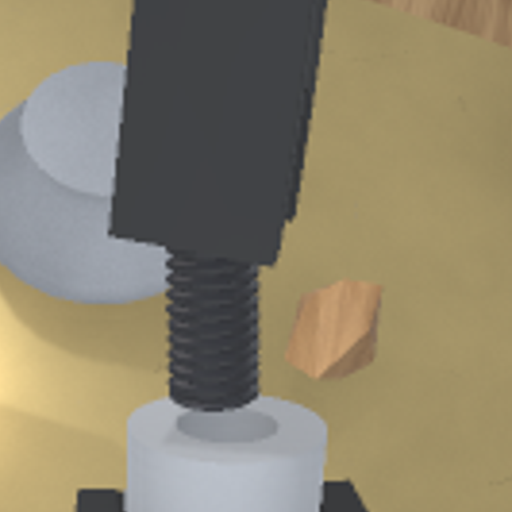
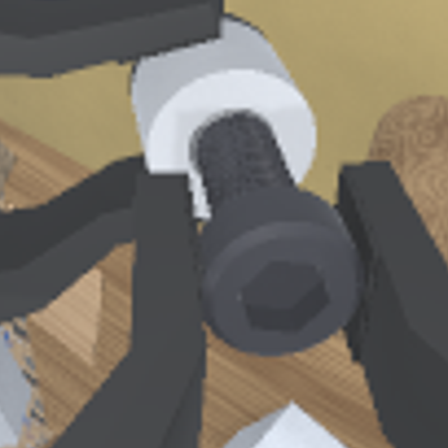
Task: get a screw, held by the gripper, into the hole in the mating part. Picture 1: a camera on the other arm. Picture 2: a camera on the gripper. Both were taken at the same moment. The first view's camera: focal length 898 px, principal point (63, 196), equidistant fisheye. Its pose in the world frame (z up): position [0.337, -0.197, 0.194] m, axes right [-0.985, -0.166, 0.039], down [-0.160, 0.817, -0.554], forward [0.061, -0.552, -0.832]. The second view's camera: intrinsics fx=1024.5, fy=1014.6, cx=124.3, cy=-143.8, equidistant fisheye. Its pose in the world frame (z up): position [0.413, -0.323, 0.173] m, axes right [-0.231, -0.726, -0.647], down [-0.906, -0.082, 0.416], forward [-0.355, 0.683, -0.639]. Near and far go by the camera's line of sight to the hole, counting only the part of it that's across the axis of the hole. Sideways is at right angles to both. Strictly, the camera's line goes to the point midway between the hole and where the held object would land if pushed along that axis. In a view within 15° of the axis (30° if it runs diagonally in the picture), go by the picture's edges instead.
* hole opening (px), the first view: (227, 424)
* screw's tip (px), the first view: (213, 395)
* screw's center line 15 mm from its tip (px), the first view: (212, 280)
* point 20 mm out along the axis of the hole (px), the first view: (234, 271)
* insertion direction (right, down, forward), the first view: [0.00, 0.99, 0.11]
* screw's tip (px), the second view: (235, 148)
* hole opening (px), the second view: (232, 147)
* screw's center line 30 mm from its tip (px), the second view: (271, 255)
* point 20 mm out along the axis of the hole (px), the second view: (261, 215)
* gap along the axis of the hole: 4 mm
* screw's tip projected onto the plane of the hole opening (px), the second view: (230, 136)
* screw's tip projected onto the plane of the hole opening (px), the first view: (212, 423)
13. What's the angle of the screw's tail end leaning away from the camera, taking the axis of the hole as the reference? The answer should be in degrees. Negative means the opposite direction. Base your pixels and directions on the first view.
-3
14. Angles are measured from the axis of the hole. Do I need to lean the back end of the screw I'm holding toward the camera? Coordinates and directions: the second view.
No.
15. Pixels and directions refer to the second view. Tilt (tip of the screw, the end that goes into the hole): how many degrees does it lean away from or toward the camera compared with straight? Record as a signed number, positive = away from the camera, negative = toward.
3°
